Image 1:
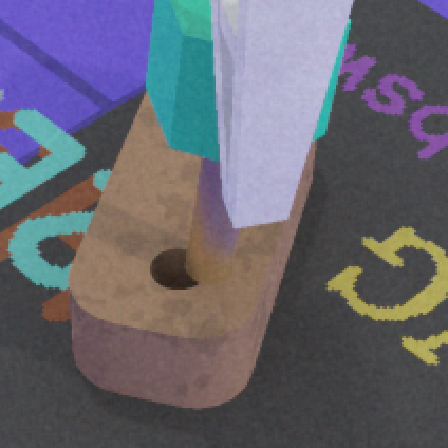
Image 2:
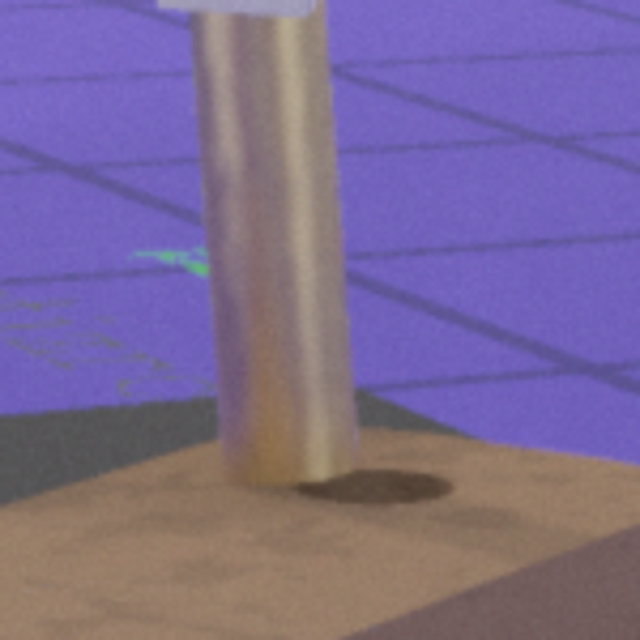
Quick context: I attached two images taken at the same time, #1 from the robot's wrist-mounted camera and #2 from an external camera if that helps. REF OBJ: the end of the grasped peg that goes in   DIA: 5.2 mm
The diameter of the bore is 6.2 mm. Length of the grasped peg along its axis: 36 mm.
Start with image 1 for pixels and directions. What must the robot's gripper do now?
Swing the grasped peg's back end 5° to the left, pivoting on its tip. Shift the grasped peg 3 mm to the left. Then slide it straight in.
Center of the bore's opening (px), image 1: (178,268)
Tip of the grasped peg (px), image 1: (208,267)
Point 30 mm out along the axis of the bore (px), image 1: (180,48)
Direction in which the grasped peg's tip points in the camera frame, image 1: [-0.12, 0.63, 0.77]
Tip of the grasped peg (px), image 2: (291,469)
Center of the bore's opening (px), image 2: (374,486)
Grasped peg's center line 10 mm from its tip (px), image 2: (272,213)
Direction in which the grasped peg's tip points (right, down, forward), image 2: [0.05, 0.99, 0.14]
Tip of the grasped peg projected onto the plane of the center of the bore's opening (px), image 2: (291,479)
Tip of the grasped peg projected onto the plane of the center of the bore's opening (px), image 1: (208,270)
